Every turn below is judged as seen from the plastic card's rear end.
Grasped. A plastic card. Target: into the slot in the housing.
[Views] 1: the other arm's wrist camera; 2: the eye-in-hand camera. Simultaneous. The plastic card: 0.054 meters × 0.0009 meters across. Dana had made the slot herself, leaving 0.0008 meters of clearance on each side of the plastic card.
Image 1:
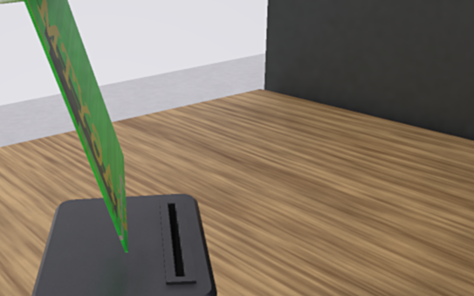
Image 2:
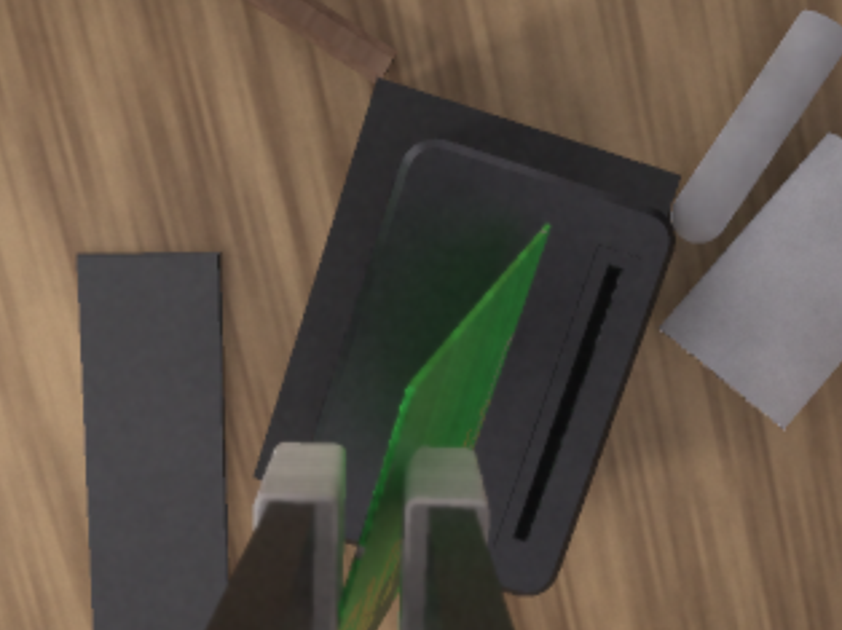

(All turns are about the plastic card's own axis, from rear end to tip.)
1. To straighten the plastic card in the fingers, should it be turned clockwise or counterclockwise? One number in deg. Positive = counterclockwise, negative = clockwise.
15
